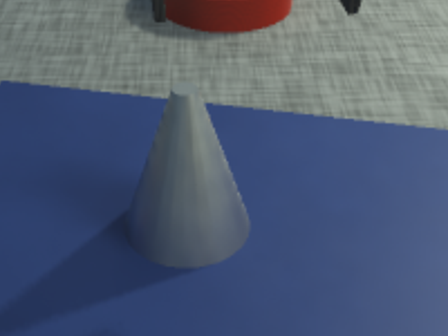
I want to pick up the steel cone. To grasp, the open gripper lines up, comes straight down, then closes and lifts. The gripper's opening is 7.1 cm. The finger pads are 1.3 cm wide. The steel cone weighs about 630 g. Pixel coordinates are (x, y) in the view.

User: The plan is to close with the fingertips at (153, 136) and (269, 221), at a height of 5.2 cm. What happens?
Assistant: A finger hits the steel cone on the way in.
